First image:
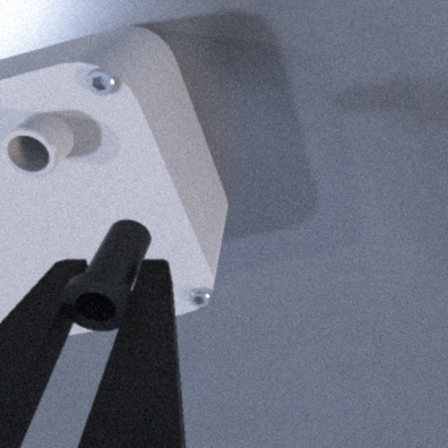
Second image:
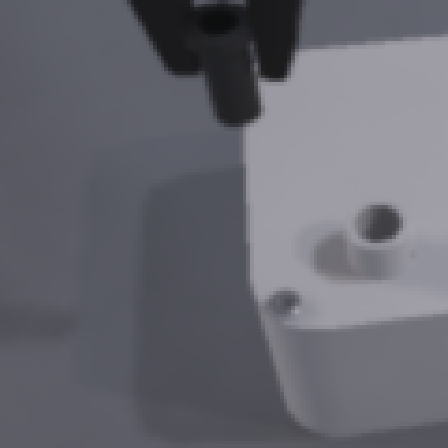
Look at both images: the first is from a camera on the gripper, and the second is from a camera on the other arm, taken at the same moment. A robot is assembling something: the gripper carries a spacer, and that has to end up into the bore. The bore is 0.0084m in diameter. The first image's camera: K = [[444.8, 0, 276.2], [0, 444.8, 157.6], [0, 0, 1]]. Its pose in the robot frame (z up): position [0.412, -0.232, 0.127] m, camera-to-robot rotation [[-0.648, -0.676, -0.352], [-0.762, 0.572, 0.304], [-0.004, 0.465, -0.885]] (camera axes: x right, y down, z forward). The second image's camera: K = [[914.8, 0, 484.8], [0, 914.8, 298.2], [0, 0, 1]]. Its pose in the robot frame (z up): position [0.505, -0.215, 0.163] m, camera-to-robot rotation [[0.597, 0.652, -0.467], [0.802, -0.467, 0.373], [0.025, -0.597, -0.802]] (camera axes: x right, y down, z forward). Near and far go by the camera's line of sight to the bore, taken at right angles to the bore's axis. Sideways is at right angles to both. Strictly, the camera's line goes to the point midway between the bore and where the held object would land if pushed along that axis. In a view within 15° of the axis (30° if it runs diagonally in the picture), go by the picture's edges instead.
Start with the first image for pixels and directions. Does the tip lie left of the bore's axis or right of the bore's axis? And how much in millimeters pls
right, 24.5 mm
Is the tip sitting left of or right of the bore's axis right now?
right
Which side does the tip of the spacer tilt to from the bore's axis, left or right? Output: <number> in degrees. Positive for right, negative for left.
0
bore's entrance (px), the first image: (28, 154)
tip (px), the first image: (130, 236)
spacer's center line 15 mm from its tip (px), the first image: (100, 296)
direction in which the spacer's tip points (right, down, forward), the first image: [0.02, -0.47, 0.88]
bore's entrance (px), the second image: (378, 223)
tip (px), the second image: (238, 110)
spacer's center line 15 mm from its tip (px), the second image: (220, 34)
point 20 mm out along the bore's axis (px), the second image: (369, 136)
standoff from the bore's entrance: 14.1 mm
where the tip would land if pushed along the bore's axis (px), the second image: (253, 171)
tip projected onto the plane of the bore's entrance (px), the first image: (149, 196)
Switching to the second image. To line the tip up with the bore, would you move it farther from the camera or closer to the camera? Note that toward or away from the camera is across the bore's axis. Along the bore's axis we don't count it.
closer
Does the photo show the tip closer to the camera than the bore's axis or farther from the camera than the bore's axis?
farther
